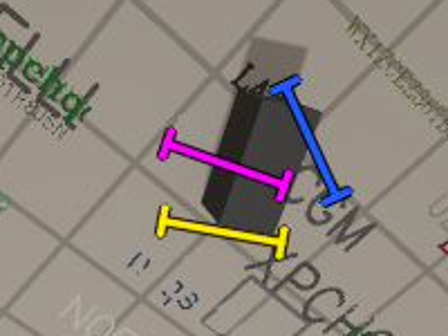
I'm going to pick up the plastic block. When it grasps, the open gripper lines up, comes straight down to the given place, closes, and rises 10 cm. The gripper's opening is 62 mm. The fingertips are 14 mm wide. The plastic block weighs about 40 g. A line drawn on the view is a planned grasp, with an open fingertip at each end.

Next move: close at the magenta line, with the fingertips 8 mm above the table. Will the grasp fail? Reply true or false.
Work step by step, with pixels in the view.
Open fingertips: (166, 143) and (284, 185)
Way in: clear.
The fingers overlap it by 23 mm from their tips.
Width at the pads: 25 mm
Once gripped, the pads press on it head-on.
Weight: about 40 g
Center of mass: (255, 161), 7 mm horizontally from the middle of where it's gripped
The pads can hold that.
Answer: false
